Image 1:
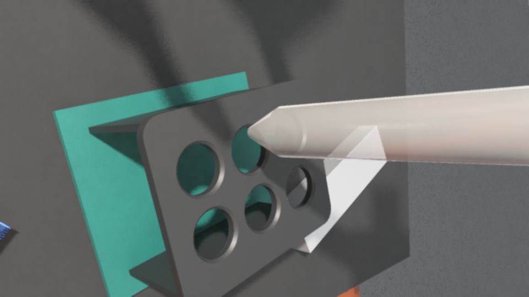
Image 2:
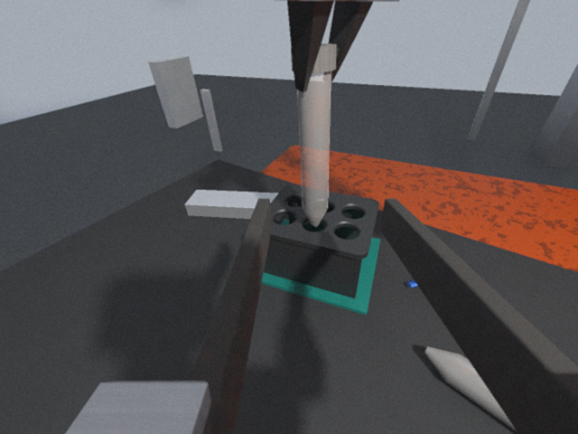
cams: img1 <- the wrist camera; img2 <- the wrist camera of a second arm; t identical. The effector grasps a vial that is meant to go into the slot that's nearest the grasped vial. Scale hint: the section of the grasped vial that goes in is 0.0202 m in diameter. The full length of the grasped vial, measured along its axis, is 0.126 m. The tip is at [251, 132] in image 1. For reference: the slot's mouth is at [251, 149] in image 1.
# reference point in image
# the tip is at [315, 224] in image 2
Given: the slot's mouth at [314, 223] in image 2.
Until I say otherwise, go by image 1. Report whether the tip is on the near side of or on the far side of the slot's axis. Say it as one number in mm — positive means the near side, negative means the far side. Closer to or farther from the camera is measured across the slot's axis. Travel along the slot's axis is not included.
5.7
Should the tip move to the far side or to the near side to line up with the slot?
Far side
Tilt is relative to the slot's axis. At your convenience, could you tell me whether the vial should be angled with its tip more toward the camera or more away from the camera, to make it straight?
Away
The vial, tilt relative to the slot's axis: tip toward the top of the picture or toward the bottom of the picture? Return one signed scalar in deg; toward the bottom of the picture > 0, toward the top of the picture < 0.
-0.1
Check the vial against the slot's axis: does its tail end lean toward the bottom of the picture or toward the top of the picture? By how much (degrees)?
Down, 0.1°
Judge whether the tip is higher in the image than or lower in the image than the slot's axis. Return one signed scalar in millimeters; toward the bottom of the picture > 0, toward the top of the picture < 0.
-7.6
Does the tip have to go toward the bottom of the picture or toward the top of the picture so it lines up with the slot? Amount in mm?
Down, 7.6 mm
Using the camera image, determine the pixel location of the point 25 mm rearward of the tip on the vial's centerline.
[297, 131]
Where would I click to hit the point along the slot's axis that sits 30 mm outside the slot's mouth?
[302, 150]
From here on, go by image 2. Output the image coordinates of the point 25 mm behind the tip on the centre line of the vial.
[314, 199]
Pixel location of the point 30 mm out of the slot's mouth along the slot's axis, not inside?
[314, 194]
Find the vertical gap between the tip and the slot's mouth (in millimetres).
6.4 mm
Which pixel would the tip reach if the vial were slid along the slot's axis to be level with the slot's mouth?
[315, 230]
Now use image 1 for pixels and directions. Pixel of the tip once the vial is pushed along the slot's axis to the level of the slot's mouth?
[241, 132]
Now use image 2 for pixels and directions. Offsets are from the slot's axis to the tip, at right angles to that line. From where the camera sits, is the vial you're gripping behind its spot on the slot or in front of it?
In front
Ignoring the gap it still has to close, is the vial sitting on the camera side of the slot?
Yes
